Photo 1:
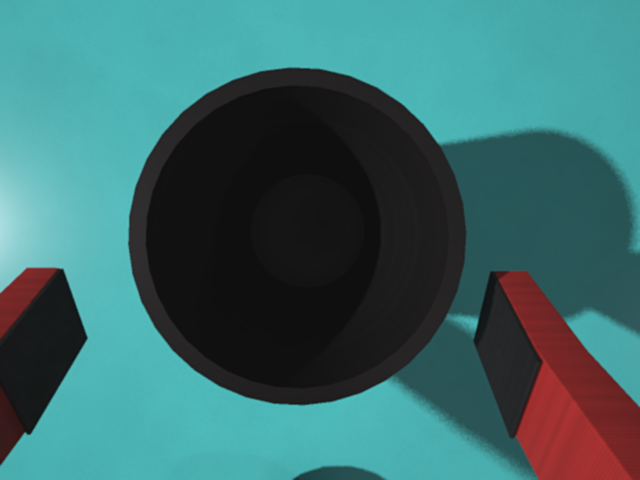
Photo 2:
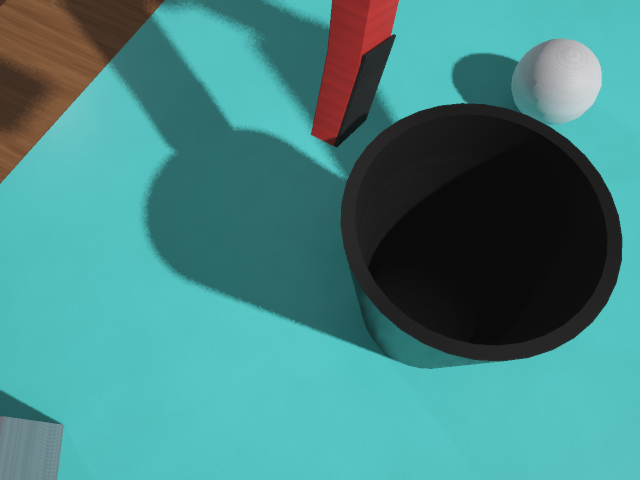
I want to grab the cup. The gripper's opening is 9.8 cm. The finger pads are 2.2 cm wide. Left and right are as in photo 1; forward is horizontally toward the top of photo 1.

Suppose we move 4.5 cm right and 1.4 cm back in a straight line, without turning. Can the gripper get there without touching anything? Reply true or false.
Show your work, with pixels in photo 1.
Path of the gripper's tip: (278, 306) to (463, 364)
Height above the table: 5.8 cm to 5.8 cm
After 3.0 cm, a finger hits the cup at (185, 307).
Answer: false
